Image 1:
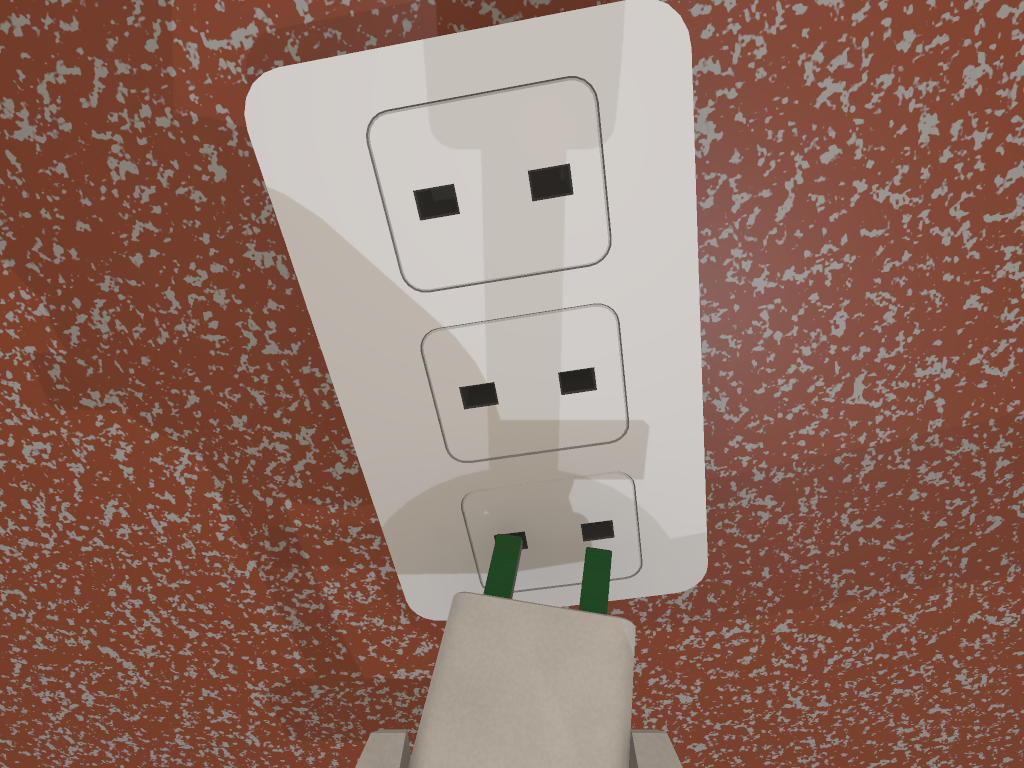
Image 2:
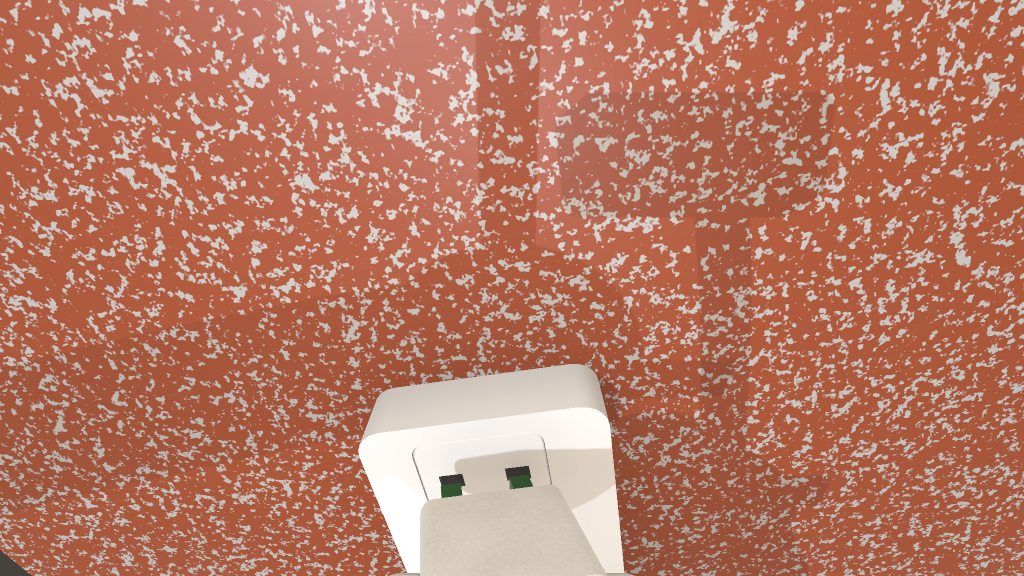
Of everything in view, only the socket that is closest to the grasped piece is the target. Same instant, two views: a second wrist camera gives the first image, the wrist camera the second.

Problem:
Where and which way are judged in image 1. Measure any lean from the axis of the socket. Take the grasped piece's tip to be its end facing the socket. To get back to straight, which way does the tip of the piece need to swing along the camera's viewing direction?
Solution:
Away from the camera
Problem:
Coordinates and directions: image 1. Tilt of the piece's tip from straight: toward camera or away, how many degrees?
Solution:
Toward, 20°
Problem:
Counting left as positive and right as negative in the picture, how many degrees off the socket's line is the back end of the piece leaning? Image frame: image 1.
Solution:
12°
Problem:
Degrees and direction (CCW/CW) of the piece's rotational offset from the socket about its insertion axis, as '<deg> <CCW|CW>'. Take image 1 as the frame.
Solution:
9 CW
